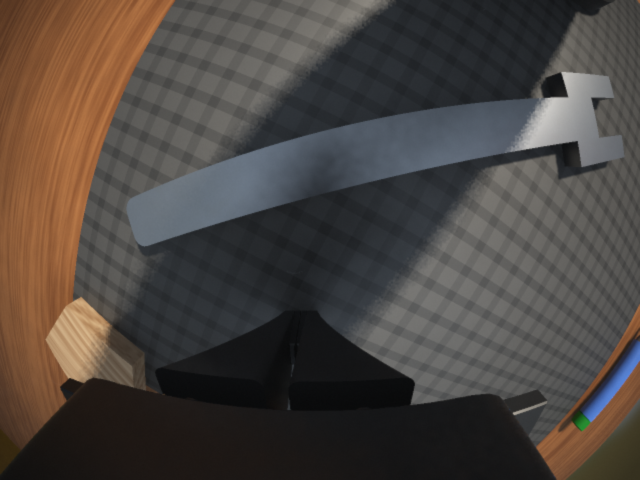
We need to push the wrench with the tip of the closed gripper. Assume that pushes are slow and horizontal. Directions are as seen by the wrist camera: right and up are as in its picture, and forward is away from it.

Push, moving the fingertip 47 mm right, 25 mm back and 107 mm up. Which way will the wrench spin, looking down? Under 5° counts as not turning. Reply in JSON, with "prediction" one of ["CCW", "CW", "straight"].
{"prediction": "CW"}

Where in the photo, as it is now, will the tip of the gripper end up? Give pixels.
(418, 53)
